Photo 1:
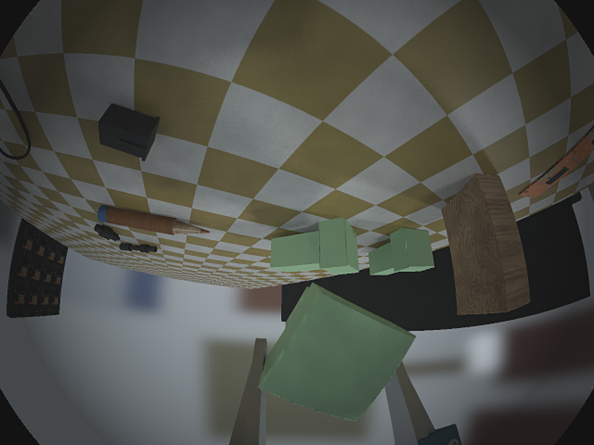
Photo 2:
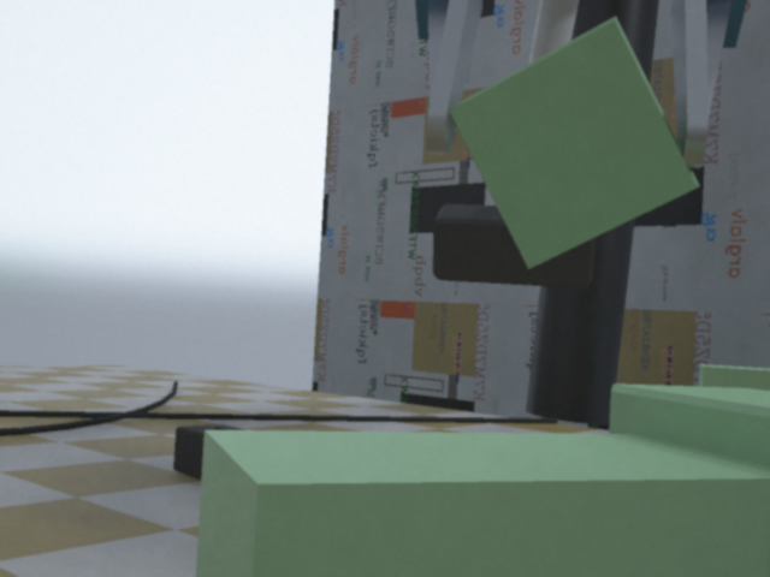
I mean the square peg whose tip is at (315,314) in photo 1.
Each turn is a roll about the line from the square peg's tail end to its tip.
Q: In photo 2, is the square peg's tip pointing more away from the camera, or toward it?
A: Toward
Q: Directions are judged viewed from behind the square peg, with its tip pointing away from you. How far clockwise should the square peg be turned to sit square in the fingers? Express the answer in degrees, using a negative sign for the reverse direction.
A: -31
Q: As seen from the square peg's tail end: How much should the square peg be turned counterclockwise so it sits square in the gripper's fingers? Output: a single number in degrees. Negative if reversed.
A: 31
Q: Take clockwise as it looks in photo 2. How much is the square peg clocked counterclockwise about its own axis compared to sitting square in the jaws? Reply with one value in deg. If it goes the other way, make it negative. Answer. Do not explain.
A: 31
